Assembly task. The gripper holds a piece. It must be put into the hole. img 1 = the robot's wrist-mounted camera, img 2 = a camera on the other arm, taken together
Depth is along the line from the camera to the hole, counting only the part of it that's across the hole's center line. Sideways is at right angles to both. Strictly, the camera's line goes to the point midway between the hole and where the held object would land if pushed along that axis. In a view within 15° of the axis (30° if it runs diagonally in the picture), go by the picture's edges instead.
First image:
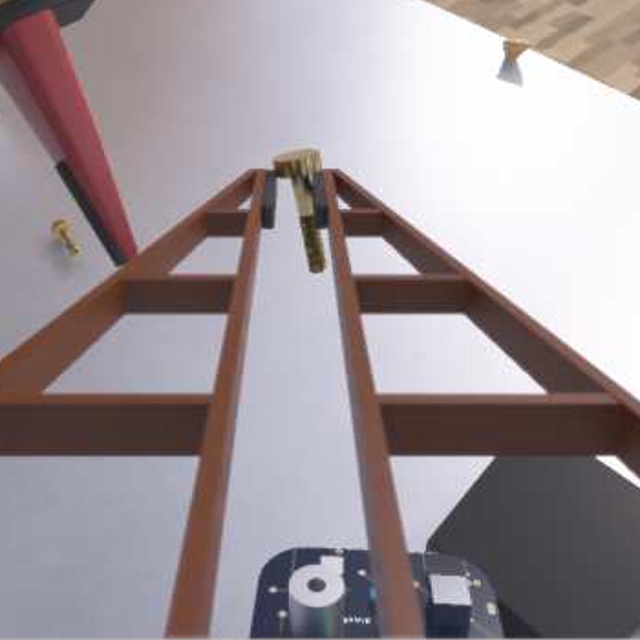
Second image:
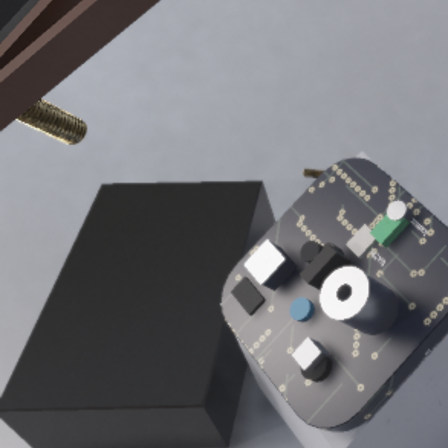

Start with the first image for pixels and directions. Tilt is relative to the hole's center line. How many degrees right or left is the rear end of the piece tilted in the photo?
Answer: 11.2° left.
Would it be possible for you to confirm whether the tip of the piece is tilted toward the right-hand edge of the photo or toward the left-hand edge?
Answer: It is tilted toward the right-hand edge.
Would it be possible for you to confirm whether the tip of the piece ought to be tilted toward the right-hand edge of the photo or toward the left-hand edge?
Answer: It ought to be tilted toward the left-hand edge.
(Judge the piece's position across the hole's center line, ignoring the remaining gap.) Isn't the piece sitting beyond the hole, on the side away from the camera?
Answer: No
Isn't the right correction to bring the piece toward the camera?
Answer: No
